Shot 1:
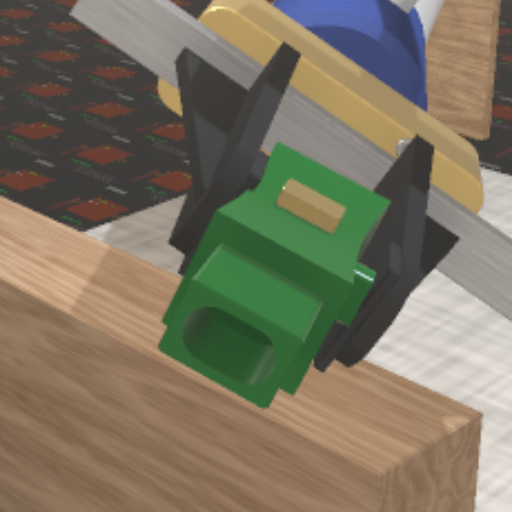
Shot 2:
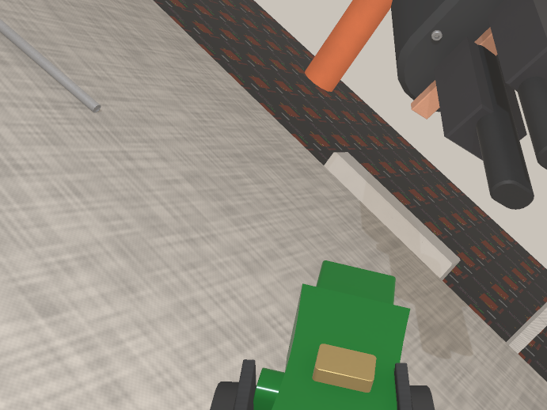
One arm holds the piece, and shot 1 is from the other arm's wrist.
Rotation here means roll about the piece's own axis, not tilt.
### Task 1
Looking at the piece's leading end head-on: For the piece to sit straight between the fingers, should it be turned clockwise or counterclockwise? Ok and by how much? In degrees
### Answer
9° clockwise
